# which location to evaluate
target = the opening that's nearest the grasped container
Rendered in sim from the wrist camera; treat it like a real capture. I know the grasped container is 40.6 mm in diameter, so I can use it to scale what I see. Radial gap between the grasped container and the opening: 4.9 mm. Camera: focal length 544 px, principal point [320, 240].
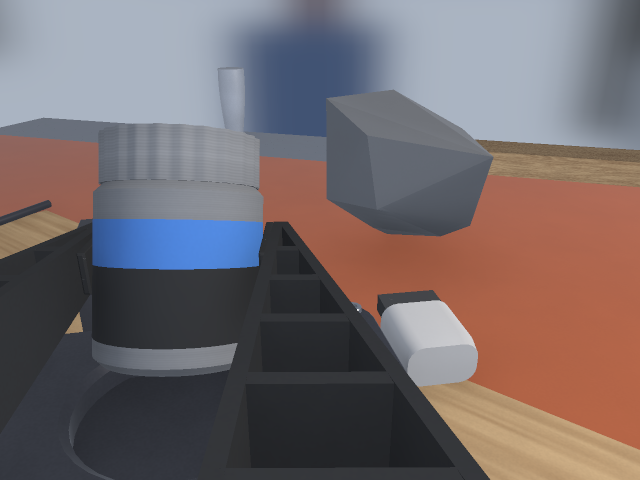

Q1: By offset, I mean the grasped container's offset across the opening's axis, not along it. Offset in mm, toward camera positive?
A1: -5.9 mm
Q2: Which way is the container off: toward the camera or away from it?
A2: Away from the camera, 5.9 mm.
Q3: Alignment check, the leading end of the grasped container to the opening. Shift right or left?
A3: Left
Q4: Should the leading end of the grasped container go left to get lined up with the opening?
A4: Yes
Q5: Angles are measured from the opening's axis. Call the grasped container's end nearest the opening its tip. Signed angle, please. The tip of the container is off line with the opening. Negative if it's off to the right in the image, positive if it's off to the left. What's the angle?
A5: 7.3°
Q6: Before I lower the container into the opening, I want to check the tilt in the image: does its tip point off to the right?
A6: No
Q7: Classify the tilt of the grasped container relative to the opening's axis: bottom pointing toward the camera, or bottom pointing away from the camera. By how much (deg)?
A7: Toward, 20.9 degrees
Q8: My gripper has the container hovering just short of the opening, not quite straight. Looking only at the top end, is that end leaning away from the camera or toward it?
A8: Away from the camera.
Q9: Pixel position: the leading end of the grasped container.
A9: [179, 357]
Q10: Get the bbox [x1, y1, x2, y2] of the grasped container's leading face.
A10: [101, 342, 253, 376]
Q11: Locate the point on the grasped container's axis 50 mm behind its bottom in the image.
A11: [181, 157]
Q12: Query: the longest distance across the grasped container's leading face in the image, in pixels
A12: 152 px
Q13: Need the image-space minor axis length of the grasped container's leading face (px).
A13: 33 px
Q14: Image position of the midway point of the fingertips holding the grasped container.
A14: [192, 240]
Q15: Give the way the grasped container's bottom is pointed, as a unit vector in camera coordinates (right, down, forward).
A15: [-0.01, 1.00, 0.01]
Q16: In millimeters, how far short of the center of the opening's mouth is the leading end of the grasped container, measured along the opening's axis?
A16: 7.0 mm
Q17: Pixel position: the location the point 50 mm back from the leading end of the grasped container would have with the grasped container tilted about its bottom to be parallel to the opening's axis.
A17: [156, 162]
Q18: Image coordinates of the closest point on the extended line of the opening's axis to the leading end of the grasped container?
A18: [176, 372]
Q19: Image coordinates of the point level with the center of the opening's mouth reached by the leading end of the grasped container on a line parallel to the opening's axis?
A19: [182, 380]
